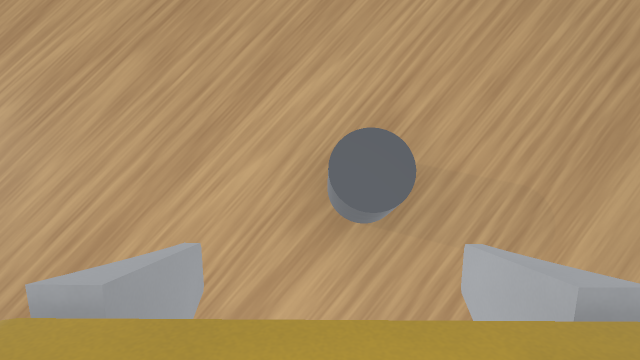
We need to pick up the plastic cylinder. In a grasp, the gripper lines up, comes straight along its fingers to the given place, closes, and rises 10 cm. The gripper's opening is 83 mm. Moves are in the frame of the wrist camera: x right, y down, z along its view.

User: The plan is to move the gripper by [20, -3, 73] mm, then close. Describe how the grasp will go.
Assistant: It slips out as the fingers close.

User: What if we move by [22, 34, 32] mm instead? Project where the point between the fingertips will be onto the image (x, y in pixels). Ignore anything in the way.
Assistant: [385, 335]
